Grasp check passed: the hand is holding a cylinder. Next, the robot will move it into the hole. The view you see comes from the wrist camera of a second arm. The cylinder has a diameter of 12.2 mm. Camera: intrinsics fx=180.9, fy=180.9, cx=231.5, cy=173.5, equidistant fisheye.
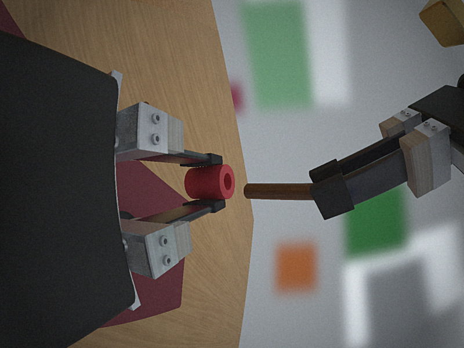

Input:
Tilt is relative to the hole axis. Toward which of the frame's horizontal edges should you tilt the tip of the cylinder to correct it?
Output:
Toward the bottom edge
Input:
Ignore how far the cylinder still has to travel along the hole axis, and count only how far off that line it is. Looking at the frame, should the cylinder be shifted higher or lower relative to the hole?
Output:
Higher
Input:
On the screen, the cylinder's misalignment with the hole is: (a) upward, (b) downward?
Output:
(b) downward
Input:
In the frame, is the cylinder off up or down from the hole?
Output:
down
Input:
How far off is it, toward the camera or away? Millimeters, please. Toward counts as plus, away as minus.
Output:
-5 mm
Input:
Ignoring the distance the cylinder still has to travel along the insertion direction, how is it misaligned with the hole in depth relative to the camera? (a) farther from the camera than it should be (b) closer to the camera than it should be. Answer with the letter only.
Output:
a
